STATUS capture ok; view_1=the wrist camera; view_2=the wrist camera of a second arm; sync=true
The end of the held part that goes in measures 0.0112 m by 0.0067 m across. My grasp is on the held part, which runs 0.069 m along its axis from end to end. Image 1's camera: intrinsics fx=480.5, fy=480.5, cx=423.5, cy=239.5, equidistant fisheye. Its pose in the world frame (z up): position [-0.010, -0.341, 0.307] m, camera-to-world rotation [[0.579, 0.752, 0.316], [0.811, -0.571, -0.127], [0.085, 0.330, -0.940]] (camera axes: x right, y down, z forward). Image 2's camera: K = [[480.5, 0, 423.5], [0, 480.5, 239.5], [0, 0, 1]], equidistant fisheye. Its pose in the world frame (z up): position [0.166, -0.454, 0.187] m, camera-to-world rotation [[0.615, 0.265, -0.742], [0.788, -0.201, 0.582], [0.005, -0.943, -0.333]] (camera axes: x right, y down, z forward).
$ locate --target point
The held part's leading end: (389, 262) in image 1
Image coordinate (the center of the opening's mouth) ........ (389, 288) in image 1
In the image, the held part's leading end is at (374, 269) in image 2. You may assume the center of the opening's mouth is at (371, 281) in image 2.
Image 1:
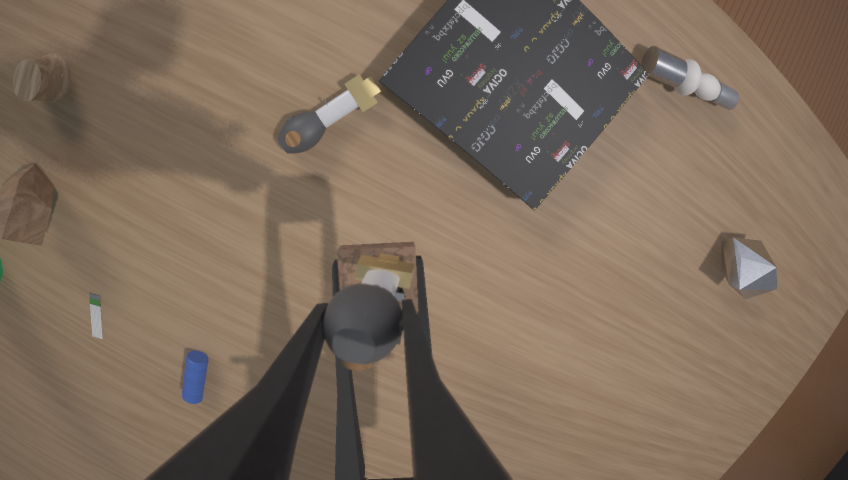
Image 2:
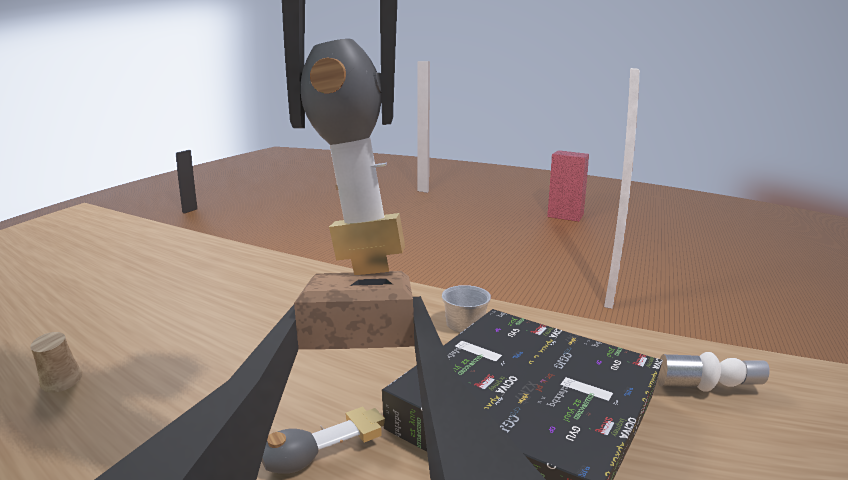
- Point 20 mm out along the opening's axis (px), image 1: (389, 302)
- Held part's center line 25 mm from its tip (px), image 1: (379, 285)
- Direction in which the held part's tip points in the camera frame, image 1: [0.07, -0.28, 0.96]
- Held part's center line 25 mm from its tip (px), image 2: (358, 191)
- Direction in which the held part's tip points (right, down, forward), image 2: [0.15, 0.95, 0.29]
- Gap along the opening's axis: 1 mm
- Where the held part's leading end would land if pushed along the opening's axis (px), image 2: (374, 273)
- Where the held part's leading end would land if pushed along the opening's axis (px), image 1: (389, 261)
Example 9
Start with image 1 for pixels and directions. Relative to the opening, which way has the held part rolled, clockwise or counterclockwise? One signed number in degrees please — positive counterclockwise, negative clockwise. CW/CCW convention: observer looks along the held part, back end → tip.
-11
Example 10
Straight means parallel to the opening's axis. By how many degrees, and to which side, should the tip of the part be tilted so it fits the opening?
8° to the left
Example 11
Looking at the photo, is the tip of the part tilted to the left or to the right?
To the right.
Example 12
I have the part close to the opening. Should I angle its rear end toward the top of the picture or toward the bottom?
Top
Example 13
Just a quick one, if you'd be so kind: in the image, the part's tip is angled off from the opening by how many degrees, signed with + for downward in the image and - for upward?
-8°
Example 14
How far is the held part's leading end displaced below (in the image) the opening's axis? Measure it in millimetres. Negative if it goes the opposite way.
-11
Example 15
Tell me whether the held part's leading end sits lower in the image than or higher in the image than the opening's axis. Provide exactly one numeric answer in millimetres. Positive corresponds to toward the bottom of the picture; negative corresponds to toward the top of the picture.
-11
